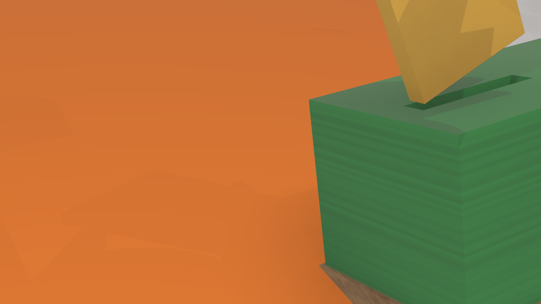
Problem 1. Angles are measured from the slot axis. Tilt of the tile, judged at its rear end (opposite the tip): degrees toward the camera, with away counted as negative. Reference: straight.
13°
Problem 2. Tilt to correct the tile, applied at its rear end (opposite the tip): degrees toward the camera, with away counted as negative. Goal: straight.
-13°
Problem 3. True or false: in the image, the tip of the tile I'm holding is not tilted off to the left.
True
